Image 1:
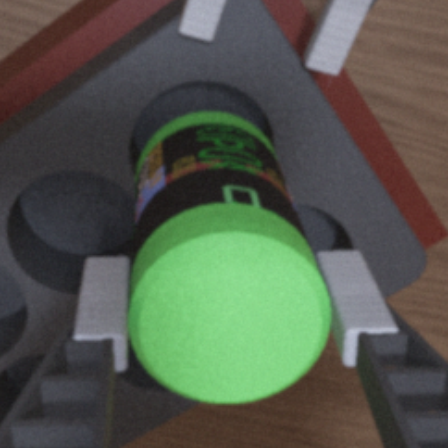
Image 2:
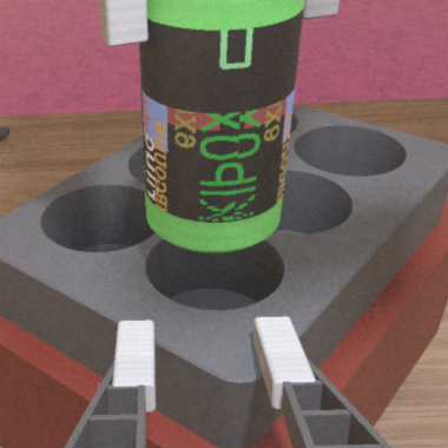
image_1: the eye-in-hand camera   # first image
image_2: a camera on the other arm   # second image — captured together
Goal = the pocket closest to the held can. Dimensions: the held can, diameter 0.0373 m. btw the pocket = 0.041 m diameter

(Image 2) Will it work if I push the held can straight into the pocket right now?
Yes. It's lined up and straight, so guide it straight in.
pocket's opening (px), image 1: (201, 151)
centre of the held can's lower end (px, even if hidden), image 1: (207, 176)
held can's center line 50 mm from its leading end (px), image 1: (221, 269)
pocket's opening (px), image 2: (214, 264)
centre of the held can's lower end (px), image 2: (212, 218)
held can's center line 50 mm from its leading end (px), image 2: (218, 38)
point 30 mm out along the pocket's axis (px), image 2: (217, 175)
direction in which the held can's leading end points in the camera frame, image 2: [0.04, 0.78, 0.63]
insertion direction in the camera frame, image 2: [0.04, 0.78, 0.63]
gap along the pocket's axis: 15.8 mm
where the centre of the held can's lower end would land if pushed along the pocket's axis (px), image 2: (210, 263)
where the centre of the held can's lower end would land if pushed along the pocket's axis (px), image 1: (204, 155)
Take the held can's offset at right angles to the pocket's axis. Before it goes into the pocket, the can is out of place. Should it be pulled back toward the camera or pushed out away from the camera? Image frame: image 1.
Pulled back
